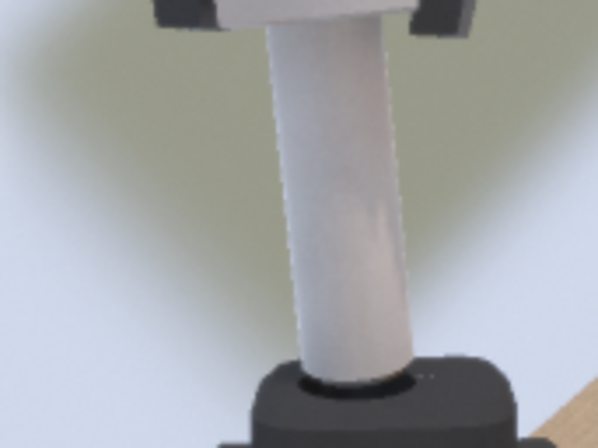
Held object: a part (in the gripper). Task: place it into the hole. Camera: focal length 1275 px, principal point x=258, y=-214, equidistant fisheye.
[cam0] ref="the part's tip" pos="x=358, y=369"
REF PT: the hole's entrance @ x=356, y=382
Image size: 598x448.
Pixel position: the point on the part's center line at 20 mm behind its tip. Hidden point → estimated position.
x=341, y=190
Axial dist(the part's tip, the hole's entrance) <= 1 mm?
yes
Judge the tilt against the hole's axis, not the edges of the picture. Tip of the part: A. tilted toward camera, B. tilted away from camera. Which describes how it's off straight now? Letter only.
B
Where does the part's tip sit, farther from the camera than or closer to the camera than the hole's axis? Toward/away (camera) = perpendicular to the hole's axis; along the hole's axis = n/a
farther
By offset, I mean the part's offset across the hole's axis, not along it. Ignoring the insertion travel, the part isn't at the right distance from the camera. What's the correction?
Bring it closer to the camera.
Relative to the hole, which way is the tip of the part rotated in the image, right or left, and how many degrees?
Right, 4.7 degrees
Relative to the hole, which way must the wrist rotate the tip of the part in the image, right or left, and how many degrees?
Left, 4.7 degrees
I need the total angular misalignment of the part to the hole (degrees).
6.7
